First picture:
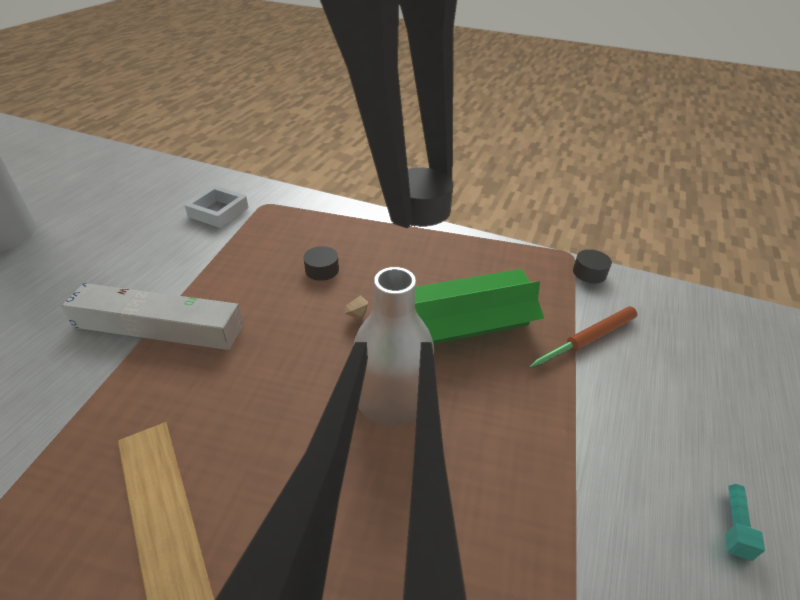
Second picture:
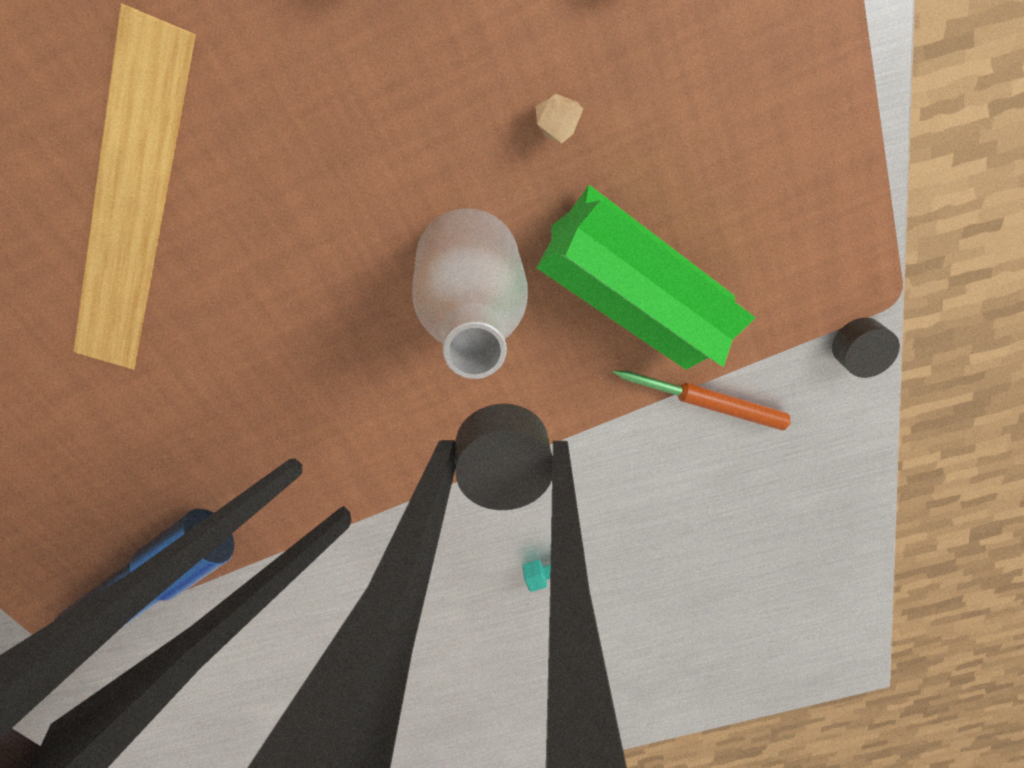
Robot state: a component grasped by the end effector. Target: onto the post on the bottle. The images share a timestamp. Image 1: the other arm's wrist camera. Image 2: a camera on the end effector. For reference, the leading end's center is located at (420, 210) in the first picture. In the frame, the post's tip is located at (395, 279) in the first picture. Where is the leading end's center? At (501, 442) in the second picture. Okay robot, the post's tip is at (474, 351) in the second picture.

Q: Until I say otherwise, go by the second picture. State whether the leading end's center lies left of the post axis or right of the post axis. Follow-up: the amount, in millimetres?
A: right, 4.9 mm
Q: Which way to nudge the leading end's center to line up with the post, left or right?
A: left
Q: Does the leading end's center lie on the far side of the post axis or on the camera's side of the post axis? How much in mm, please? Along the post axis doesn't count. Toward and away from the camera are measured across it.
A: far side, 8.5 mm
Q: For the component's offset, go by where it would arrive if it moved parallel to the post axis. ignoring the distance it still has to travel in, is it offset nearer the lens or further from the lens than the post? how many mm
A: further from the lens, 8.5 mm
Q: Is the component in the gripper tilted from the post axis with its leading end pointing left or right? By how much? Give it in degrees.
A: 0°
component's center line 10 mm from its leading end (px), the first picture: (421, 188)
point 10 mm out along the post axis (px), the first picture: (395, 262)
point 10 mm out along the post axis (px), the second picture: (476, 367)
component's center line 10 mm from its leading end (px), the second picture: (504, 465)
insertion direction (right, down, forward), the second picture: [-0.08, -0.49, 0.87]
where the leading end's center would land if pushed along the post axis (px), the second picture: (493, 374)
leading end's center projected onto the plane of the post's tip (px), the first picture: (416, 281)
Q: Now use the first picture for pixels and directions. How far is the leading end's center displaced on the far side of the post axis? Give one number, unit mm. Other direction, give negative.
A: -0.3
